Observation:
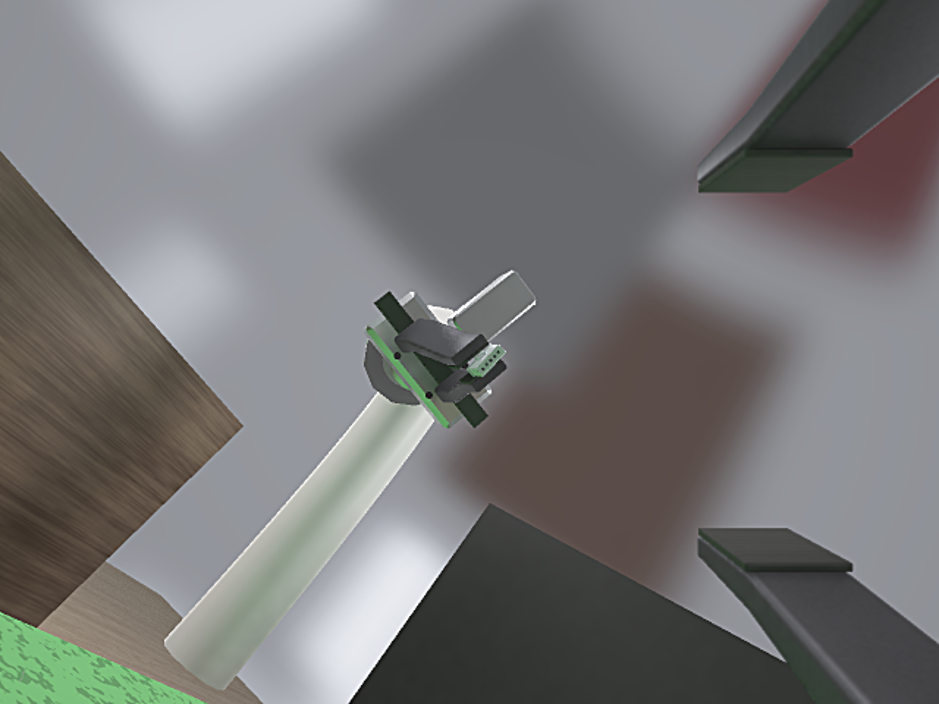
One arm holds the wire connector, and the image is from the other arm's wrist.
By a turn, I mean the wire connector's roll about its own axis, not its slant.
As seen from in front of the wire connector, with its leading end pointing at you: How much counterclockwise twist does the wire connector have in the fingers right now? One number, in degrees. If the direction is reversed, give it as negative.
6.8

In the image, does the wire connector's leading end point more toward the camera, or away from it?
toward
